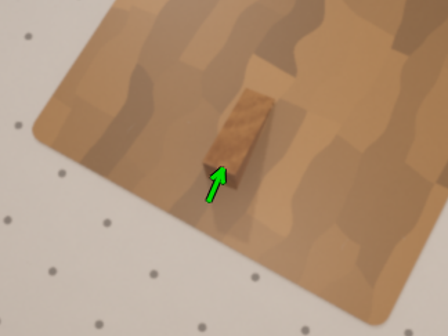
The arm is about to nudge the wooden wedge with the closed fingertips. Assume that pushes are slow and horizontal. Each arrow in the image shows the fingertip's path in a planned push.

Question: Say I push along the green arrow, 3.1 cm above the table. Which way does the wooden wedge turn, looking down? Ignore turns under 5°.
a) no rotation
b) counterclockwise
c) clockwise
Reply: a
